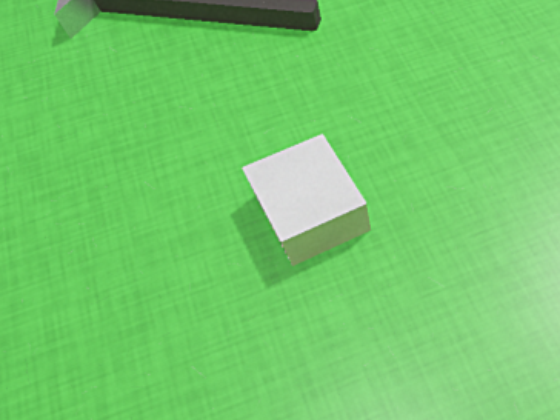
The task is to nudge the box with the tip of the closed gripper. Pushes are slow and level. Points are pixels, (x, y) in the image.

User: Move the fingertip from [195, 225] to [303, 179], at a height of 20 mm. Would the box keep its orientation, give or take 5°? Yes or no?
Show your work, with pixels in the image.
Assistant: In the image, it goes mostly right.
The center of mass is at [307, 199]. Projected to the push's height, it's at [305, 192].
The push's line passes above the center of mass.
Pushing right, above the center of mass, turns it clockwise.
Answer: No
